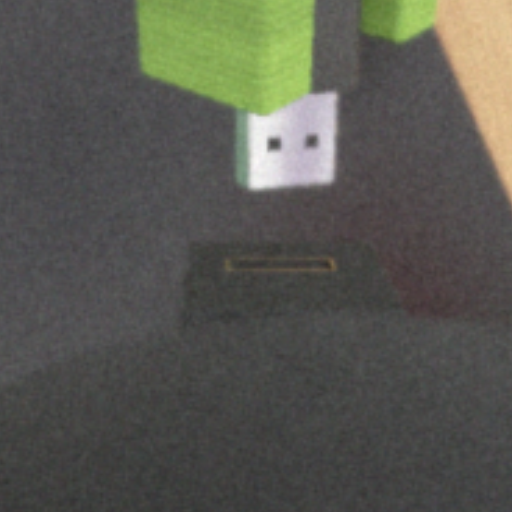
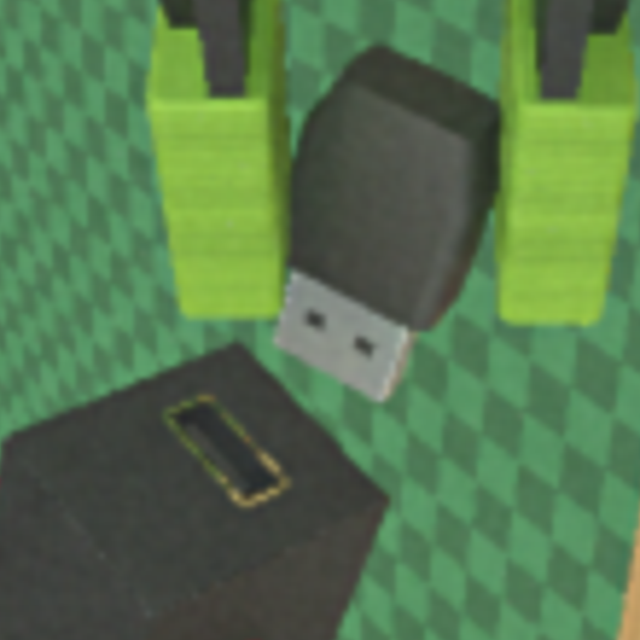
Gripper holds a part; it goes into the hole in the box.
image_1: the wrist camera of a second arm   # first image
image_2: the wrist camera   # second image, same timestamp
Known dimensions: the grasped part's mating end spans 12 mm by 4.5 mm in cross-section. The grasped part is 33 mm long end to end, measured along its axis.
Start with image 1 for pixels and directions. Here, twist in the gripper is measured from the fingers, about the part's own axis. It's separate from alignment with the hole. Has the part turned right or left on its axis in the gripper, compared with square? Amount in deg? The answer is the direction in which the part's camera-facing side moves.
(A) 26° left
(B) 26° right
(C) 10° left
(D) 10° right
A

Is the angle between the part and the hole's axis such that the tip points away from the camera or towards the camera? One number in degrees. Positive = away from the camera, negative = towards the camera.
1

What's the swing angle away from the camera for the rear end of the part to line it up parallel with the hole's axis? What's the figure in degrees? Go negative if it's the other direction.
1

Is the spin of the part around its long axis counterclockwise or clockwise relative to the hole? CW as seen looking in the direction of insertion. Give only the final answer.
Counterclockwise

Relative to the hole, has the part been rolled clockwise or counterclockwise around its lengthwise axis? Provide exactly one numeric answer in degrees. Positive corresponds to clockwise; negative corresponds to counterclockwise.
-22

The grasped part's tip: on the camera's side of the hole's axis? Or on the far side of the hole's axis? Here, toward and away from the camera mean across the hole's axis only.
Far side

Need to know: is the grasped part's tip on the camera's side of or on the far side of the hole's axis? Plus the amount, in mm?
11 mm to the far side

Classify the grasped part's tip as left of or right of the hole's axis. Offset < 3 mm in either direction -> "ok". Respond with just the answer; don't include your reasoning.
ok

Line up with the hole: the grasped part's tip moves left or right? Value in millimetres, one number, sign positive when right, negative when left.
-1
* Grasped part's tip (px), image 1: (284, 183)
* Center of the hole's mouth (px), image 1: (279, 264)
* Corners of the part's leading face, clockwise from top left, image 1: (235, 183), (317, 175), (333, 182), (249, 190)
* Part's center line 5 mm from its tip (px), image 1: (285, 144)
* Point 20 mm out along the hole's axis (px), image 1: (281, 99)
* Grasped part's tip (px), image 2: (337, 361)
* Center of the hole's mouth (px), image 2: (225, 449)
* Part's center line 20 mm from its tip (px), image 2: (386, 205)
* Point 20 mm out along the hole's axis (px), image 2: (267, 297)
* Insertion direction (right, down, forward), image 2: [-0.18, 0.63, 0.75]
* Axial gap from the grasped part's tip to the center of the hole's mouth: 8 mm
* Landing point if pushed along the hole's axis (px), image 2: (318, 418)
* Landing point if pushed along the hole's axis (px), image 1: (284, 241)

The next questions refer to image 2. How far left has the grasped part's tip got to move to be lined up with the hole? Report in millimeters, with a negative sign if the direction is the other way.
8
